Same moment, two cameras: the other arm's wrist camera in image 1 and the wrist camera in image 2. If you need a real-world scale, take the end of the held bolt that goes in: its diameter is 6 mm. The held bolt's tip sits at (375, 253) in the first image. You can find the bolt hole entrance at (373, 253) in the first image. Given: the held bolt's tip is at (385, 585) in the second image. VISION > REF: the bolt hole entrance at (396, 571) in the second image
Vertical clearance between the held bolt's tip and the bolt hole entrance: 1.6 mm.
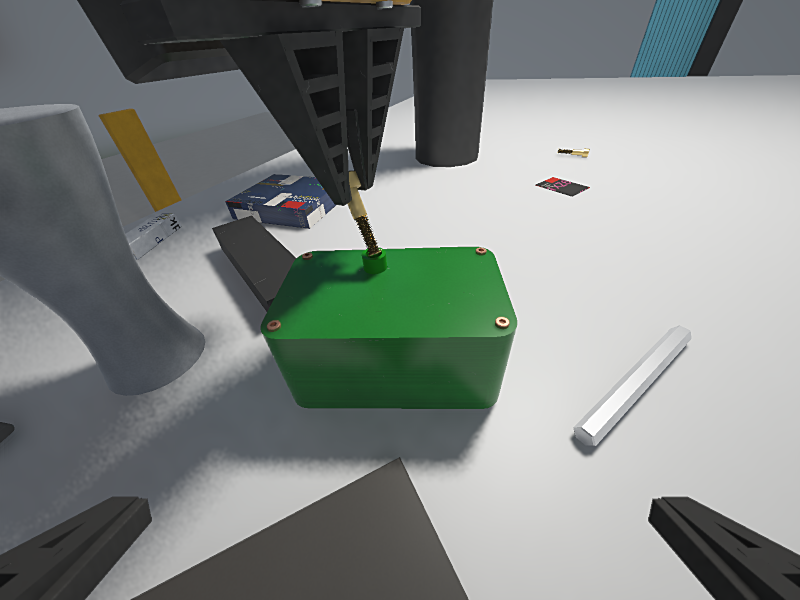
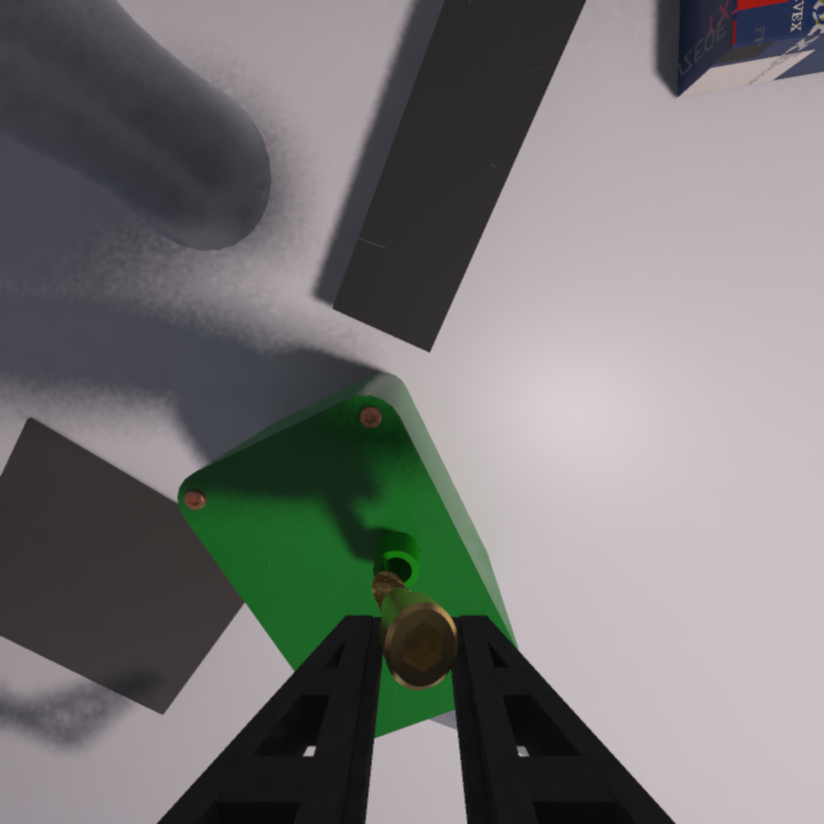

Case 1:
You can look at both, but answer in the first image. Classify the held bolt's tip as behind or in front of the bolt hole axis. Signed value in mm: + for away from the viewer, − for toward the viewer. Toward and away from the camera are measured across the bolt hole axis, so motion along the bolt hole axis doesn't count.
-3
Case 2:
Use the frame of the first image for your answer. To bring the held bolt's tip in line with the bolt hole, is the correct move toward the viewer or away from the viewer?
away
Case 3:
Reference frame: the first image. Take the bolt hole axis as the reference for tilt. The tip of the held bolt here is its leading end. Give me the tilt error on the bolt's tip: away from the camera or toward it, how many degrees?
Toward the camera, 28°
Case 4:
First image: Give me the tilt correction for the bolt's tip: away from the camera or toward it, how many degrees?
Away from the camera, 28°
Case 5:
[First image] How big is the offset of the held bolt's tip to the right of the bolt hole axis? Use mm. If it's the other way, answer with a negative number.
+1
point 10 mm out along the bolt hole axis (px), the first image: (370, 231)
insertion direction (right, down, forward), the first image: [0.06, 0.76, 0.65]
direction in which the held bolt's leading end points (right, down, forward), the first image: [0.36, 0.91, 0.21]
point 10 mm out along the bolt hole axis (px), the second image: (393, 609)
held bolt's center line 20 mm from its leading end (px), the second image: (404, 615)
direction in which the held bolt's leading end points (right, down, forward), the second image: [-0.23, 0.26, 0.94]
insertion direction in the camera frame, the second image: [0.00, -0.23, 0.97]
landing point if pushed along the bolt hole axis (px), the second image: (386, 579)
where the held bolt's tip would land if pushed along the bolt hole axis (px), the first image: (375, 257)
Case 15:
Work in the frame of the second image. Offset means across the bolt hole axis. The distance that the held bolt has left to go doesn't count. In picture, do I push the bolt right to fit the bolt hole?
Yes
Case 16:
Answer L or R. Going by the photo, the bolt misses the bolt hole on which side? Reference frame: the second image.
L
